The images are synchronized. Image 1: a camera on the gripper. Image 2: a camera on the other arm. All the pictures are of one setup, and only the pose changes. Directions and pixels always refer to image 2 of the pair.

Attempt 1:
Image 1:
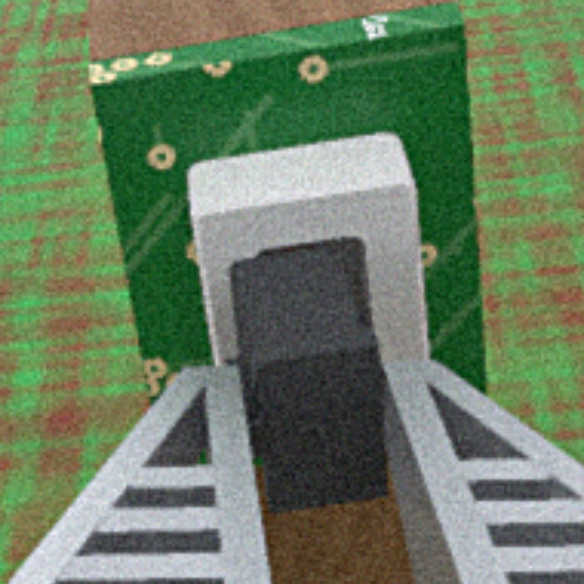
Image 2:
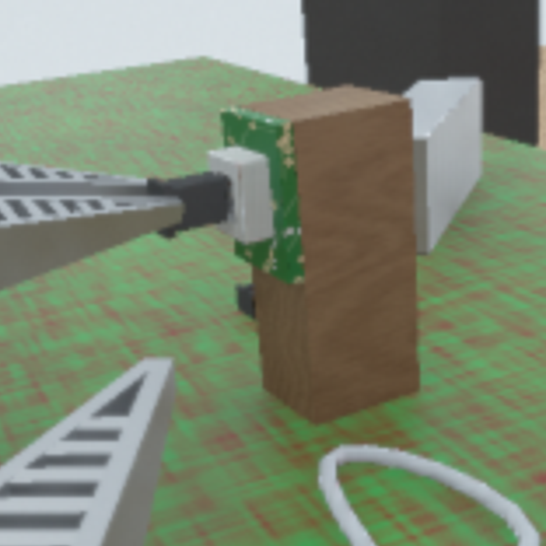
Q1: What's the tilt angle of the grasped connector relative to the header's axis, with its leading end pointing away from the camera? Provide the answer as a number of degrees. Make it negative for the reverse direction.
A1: 4
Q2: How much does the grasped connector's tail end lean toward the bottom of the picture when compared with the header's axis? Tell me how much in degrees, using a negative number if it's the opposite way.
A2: -1
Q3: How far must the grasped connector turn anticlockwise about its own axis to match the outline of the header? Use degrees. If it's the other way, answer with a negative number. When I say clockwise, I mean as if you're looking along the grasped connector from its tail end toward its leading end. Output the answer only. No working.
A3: 2
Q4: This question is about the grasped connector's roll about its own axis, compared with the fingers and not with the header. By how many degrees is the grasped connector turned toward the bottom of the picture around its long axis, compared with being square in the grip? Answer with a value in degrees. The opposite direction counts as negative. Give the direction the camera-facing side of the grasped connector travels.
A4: -5
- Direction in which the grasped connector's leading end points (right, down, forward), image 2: [0.83, -0.26, 0.49]

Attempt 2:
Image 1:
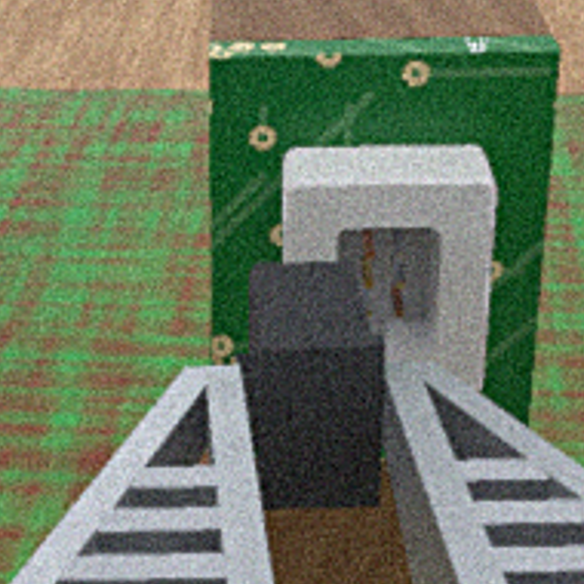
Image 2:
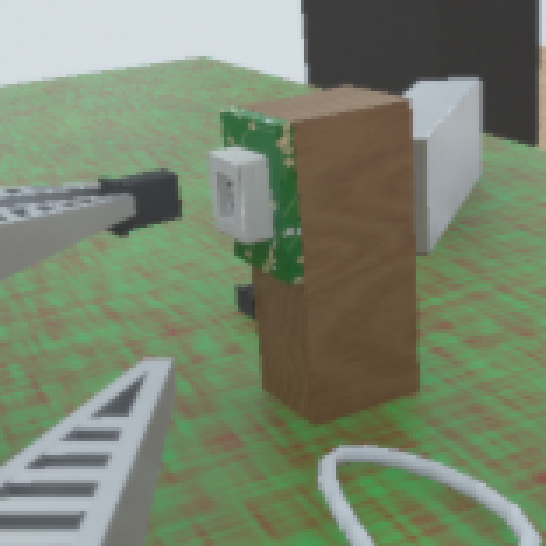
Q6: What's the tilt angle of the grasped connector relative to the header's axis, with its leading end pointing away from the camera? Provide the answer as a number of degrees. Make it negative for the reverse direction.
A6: 3
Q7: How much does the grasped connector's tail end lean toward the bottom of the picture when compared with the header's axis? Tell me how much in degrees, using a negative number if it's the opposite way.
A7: 1
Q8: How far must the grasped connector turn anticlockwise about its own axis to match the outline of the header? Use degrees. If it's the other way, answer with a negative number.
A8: 0
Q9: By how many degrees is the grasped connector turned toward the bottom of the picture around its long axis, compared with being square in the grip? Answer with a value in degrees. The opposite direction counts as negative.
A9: 0
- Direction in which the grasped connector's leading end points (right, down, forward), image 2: [0.84, -0.28, 0.46]

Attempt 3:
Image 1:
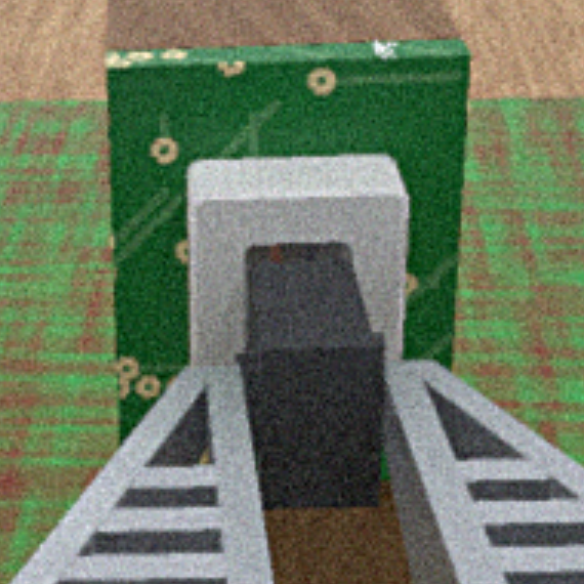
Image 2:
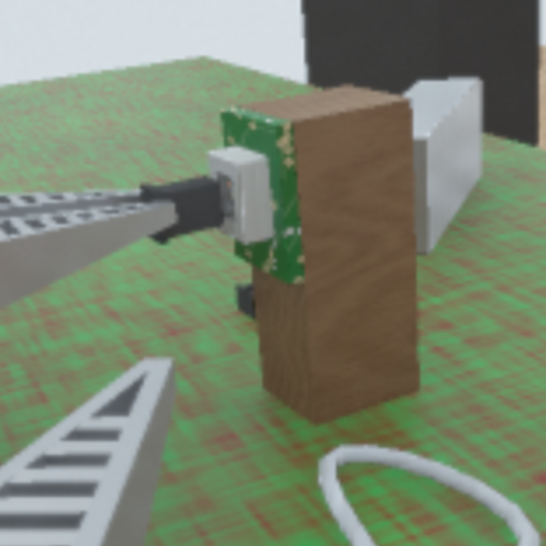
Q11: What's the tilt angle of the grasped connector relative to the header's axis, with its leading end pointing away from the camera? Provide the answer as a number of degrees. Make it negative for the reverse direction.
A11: 0
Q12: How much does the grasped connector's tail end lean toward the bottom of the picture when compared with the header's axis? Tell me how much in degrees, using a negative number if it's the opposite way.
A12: 0
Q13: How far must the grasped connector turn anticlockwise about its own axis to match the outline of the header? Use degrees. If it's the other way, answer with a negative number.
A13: 0
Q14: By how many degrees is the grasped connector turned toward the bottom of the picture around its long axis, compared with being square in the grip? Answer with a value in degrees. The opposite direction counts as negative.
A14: 0
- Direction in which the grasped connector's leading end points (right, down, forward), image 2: [0.87, -0.27, 0.42]

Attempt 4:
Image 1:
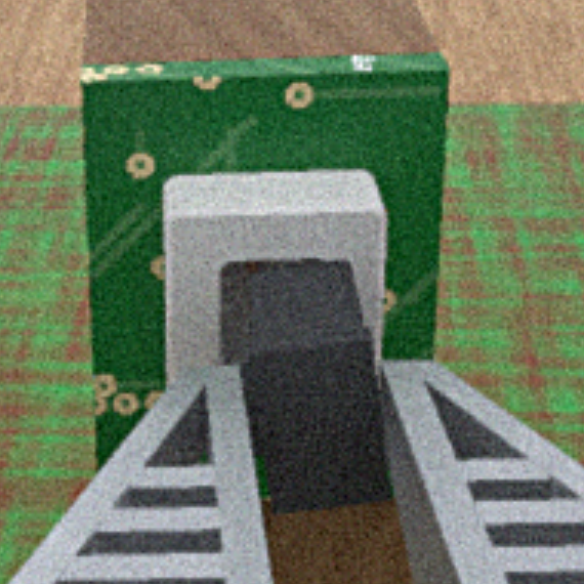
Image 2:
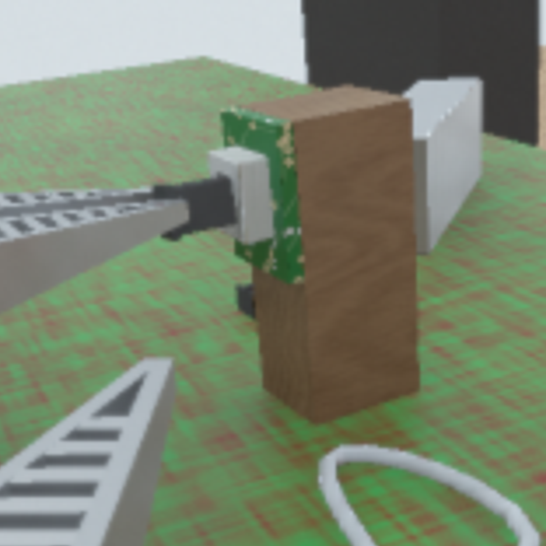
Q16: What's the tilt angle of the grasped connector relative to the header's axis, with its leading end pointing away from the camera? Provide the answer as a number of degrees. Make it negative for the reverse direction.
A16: -2
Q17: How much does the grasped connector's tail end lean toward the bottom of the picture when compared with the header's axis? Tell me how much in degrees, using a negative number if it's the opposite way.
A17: -1
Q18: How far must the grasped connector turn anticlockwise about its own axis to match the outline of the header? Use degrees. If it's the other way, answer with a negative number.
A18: -8
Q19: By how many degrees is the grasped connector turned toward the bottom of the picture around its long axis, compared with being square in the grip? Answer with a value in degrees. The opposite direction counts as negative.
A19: -8
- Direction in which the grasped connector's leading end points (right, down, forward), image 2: [0.88, -0.24, 0.40]
